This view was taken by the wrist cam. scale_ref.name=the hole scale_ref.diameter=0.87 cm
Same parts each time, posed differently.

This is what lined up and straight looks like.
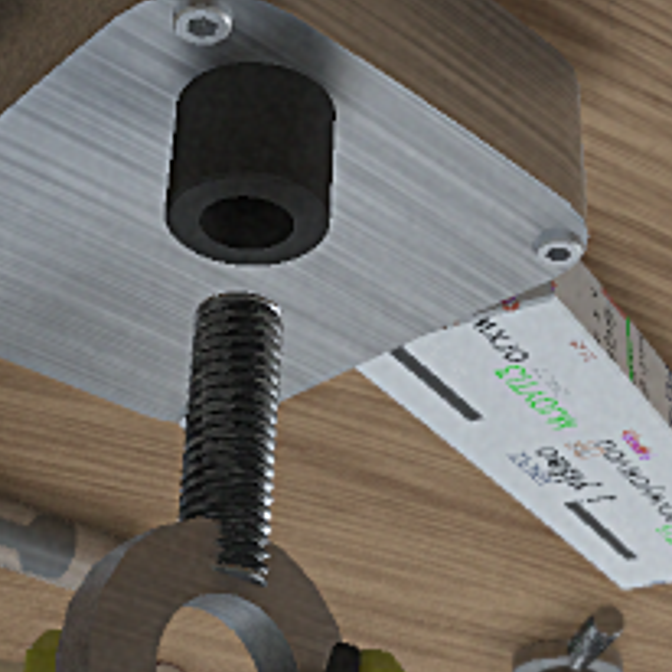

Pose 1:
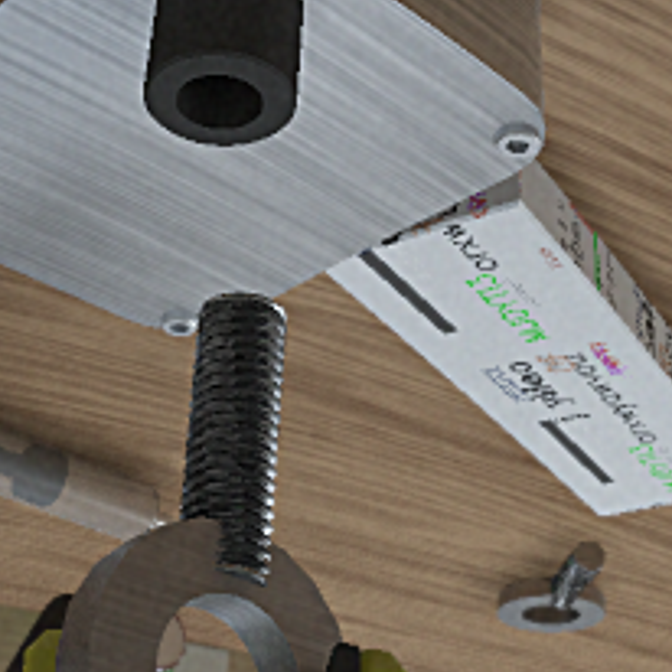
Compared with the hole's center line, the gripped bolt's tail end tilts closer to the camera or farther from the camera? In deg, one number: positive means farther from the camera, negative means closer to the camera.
0

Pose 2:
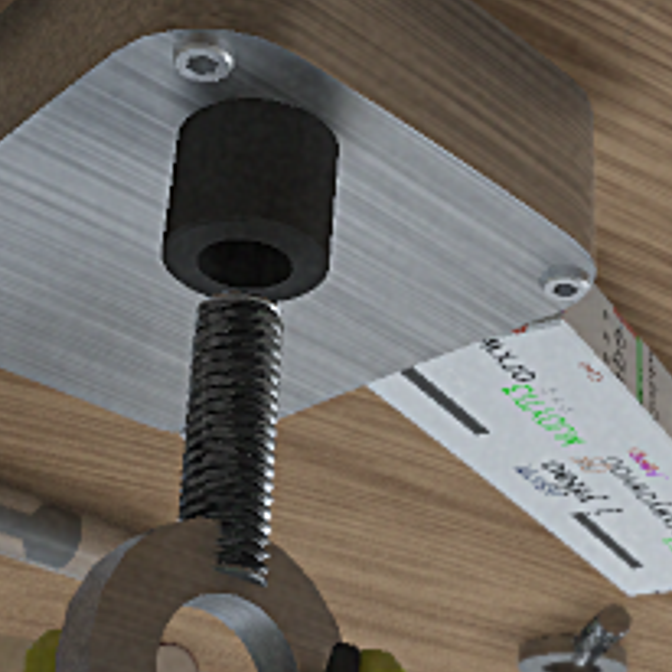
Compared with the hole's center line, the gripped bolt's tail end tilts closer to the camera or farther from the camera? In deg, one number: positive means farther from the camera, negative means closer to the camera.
-2

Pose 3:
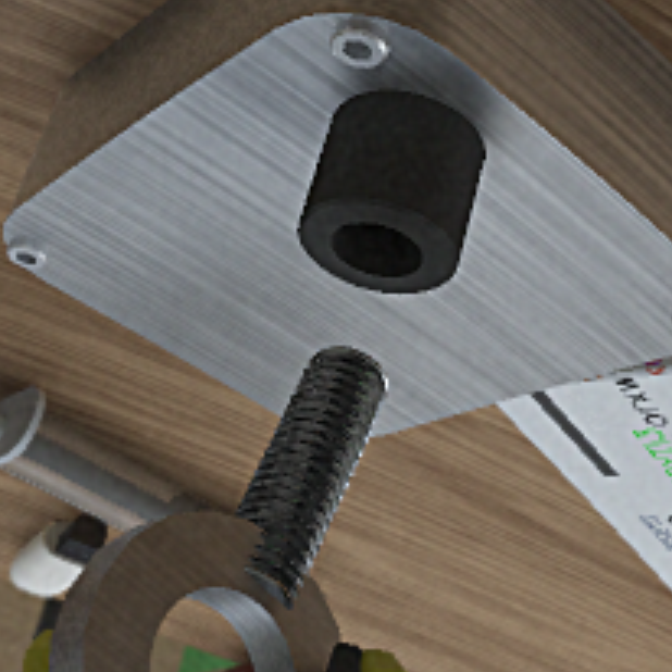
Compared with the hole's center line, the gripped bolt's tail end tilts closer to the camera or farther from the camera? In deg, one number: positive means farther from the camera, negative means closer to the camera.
-12

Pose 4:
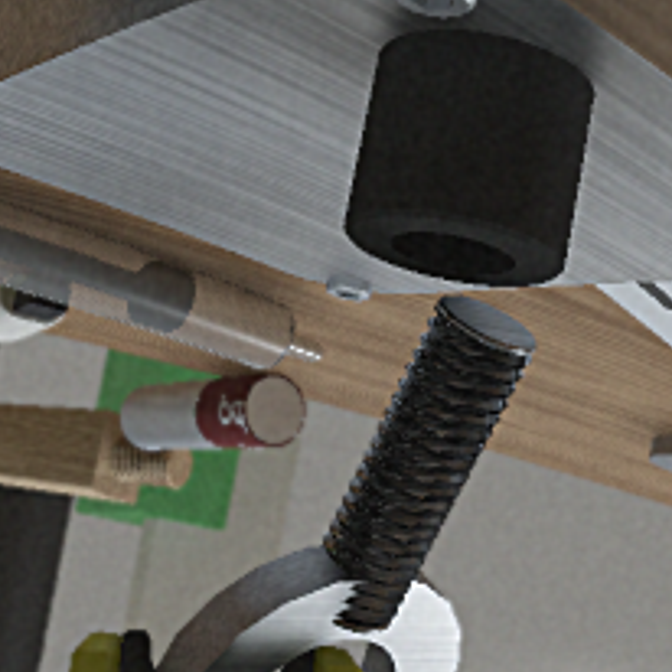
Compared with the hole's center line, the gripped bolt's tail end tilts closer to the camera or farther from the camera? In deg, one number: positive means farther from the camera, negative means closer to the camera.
31

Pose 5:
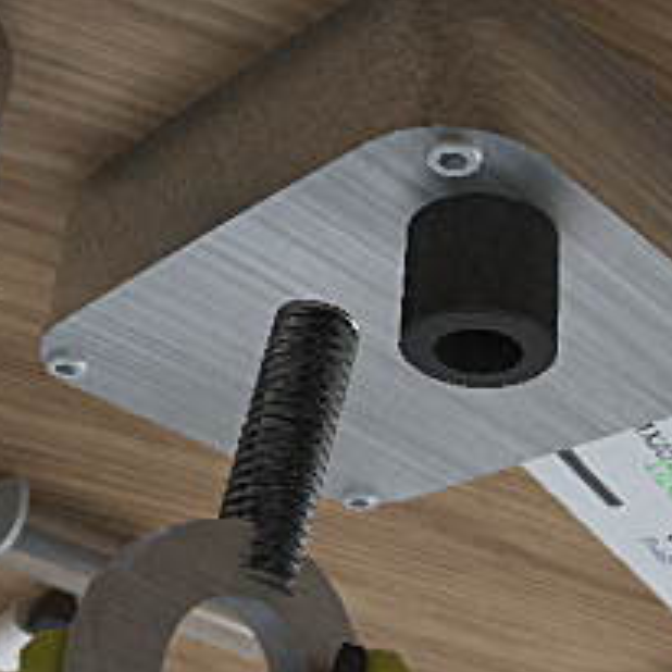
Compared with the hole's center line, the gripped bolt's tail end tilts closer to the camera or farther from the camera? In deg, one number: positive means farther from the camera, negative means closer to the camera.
0

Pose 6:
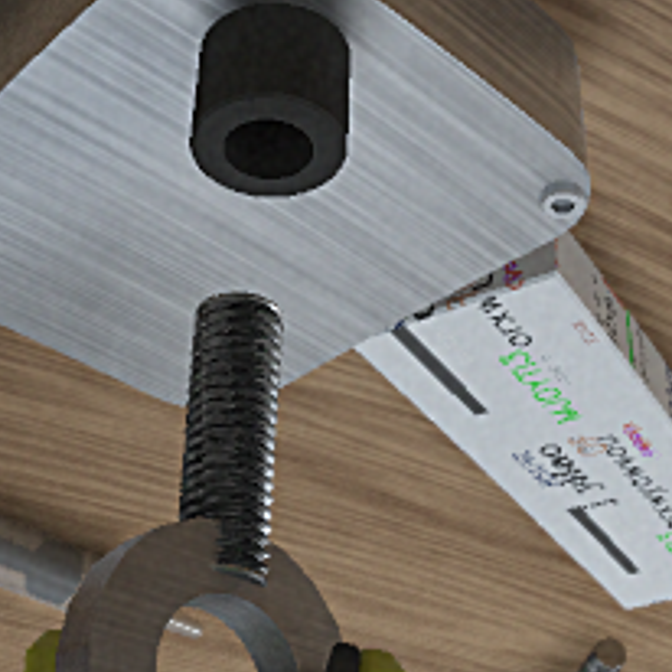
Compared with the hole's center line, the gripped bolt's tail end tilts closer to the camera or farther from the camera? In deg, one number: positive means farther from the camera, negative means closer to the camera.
5
